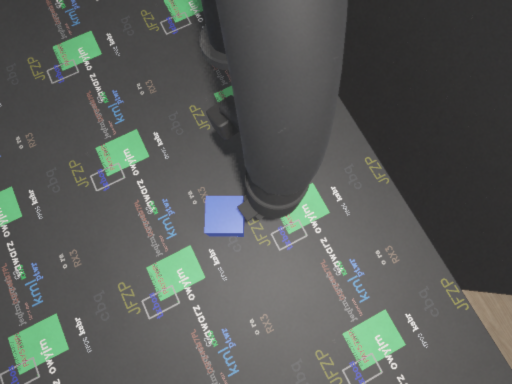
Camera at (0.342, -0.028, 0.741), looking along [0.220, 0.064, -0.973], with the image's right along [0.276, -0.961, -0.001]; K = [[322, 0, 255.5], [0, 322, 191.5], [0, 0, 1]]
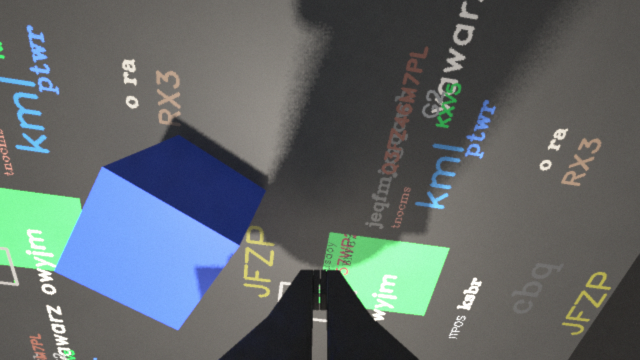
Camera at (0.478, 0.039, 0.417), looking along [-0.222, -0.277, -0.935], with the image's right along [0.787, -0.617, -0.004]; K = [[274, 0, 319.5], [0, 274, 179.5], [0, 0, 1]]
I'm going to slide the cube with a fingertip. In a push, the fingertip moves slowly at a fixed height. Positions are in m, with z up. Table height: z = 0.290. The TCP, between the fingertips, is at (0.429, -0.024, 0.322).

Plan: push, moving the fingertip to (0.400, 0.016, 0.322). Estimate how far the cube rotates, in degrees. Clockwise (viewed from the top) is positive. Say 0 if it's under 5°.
0

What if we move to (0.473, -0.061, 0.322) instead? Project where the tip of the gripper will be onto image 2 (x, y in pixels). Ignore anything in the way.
(454, 280)

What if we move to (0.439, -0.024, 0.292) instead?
(336, 226)

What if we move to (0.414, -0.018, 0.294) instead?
(291, 246)

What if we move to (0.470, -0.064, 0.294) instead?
(429, 249)

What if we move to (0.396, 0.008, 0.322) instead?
(211, 267)
